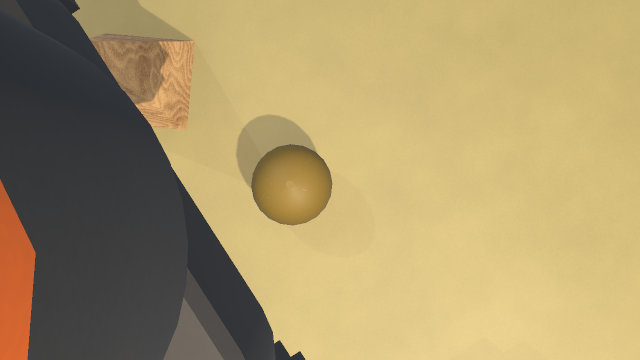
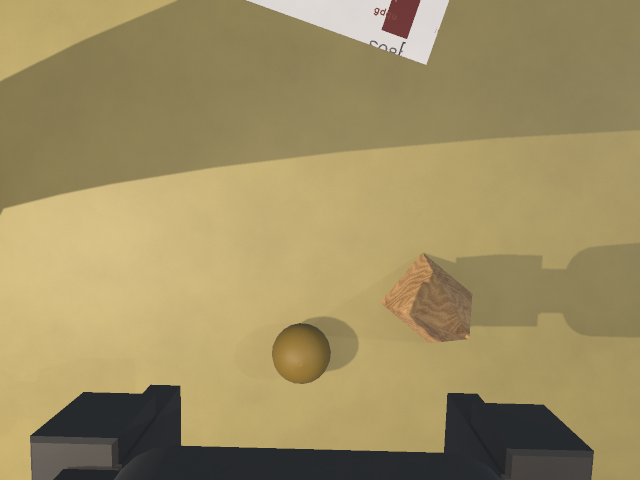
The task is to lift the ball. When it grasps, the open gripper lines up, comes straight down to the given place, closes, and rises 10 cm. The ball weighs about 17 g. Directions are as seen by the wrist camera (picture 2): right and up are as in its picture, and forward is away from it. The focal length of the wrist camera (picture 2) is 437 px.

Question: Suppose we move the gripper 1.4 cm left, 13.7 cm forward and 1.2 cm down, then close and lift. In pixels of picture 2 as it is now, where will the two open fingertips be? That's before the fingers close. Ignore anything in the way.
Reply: (227, 348) and (361, 351)

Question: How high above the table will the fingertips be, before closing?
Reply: 2.2 cm

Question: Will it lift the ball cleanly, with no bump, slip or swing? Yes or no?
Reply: Yes
